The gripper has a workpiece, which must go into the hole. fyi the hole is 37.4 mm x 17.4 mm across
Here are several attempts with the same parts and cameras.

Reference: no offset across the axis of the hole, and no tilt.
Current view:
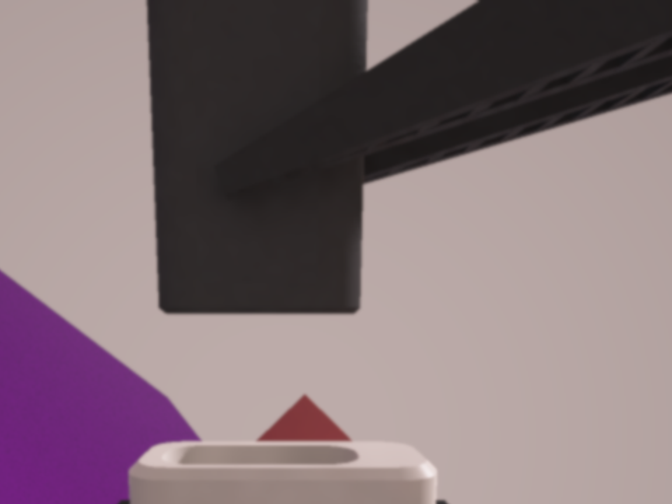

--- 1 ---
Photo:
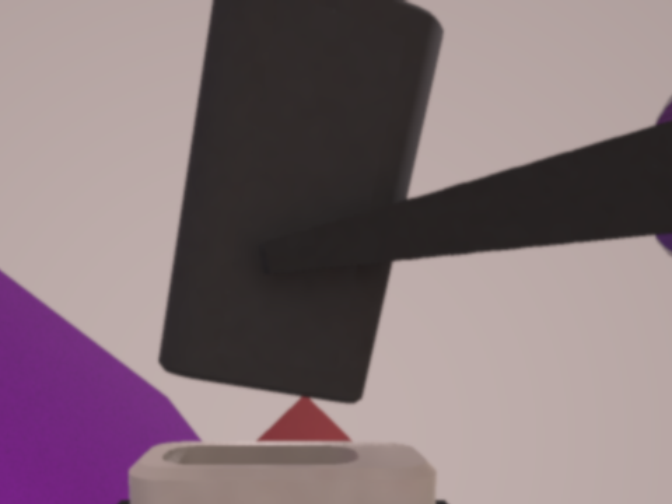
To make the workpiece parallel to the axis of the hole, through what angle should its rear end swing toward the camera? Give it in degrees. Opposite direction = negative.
-1

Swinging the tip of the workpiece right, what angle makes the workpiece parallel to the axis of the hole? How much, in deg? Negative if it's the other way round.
+11

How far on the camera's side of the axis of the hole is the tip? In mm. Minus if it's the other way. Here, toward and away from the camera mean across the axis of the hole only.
+6.4

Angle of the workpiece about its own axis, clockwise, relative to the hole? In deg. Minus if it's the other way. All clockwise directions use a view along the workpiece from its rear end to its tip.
-15

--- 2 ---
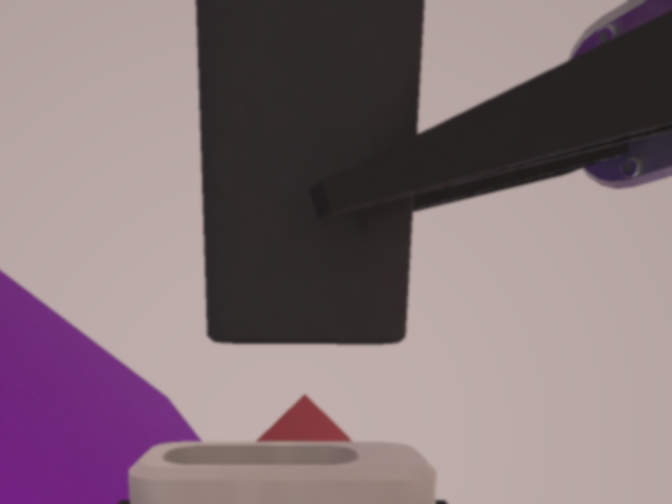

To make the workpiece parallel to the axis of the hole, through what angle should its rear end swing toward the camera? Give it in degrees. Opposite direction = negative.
-5

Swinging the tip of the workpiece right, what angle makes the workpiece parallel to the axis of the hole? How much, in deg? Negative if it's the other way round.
0

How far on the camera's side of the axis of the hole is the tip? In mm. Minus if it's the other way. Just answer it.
-0.4

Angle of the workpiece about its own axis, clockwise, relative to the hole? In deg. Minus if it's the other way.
+2

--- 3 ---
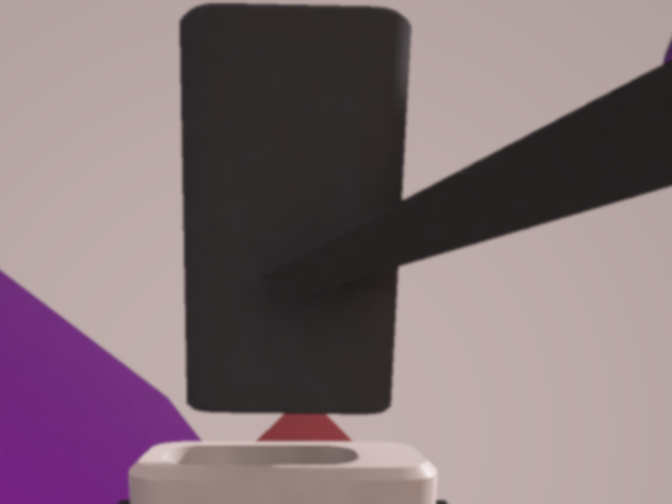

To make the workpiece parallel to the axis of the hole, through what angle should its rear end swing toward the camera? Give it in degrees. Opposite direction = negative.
-1

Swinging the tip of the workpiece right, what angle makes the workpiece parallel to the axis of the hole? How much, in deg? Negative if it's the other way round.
+1

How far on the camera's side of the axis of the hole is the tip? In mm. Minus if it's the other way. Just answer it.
+5.0

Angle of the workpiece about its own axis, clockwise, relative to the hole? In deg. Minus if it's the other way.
-1

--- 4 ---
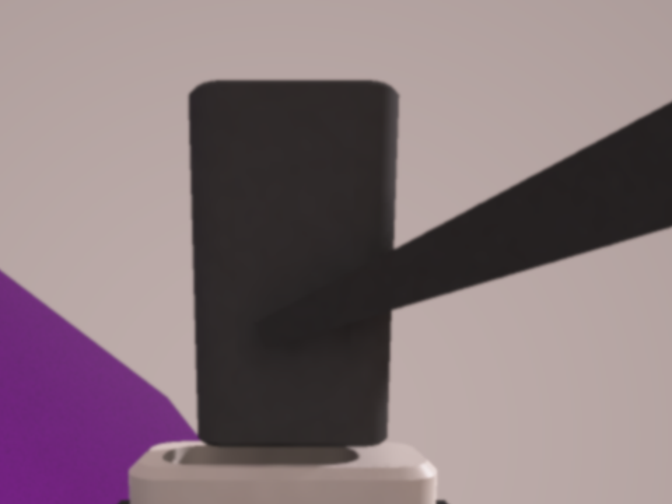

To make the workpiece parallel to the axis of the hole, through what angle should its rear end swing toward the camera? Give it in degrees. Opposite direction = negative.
0

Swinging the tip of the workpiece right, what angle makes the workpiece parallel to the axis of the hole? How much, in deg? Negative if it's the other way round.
0

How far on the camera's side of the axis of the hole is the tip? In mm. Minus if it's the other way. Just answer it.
-1.9

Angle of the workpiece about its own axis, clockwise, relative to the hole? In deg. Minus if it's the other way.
0

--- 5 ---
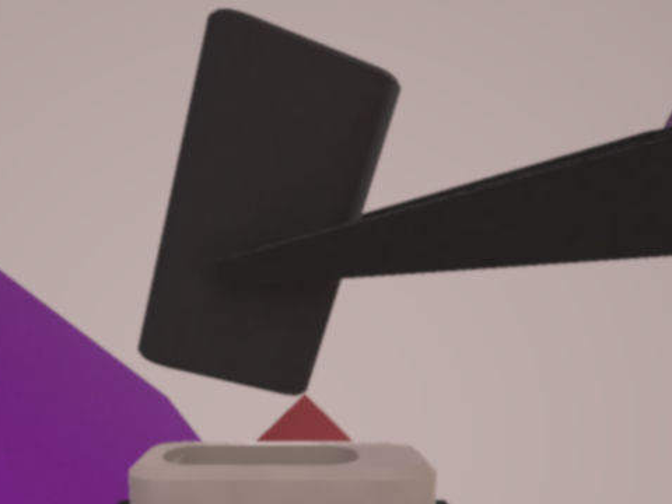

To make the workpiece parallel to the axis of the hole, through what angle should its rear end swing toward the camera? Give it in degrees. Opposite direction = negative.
-9

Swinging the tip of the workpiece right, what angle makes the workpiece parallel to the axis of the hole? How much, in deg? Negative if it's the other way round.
+16

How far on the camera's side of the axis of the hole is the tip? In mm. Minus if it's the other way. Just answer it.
-15.5

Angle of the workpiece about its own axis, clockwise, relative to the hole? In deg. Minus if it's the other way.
-12

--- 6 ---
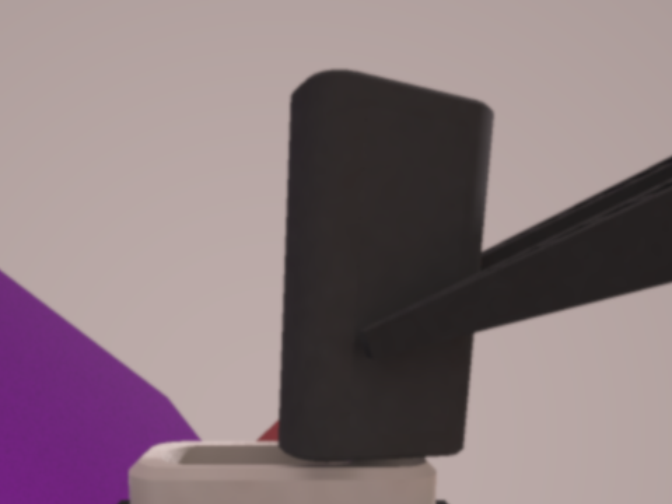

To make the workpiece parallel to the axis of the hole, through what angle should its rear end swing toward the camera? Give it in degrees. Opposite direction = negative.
+1

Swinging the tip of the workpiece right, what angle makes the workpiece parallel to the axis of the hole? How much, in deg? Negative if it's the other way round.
+2

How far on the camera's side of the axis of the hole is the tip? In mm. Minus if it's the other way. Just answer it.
+0.3

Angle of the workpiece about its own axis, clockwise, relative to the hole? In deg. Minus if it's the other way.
-23

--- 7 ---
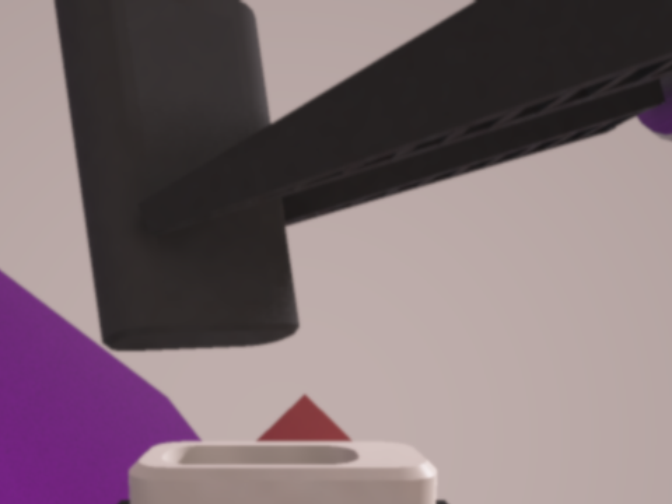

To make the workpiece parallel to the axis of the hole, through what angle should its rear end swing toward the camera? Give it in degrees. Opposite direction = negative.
+12

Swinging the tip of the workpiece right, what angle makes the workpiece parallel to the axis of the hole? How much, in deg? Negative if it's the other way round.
-7

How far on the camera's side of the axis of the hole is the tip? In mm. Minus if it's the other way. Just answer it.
+1.4

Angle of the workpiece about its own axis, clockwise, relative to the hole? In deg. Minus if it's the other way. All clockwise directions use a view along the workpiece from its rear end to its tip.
-32
